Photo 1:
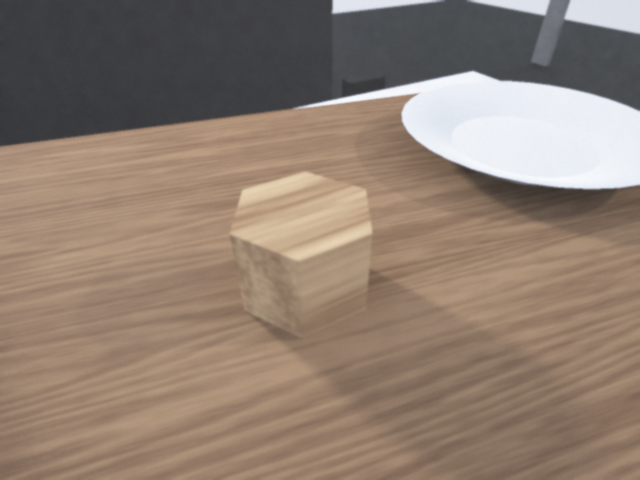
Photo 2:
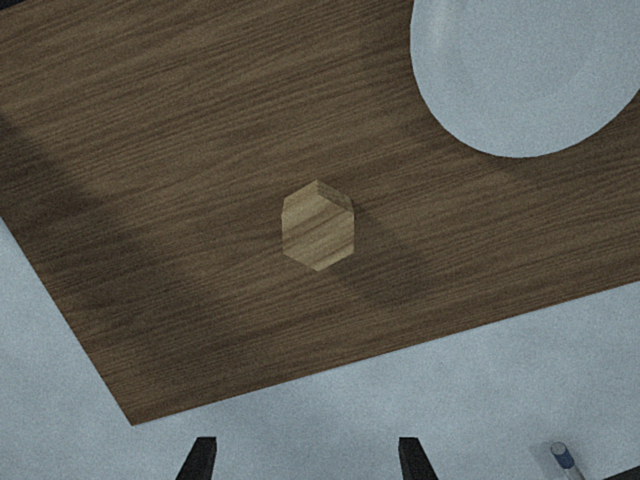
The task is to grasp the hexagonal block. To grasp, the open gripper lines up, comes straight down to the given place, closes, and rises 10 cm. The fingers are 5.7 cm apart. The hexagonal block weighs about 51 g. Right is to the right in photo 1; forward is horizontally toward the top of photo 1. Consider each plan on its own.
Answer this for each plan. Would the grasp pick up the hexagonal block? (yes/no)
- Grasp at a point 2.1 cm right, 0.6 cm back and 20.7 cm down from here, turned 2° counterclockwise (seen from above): no
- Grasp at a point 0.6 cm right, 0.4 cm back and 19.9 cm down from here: yes
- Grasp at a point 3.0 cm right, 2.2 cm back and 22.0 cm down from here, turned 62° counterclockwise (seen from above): no
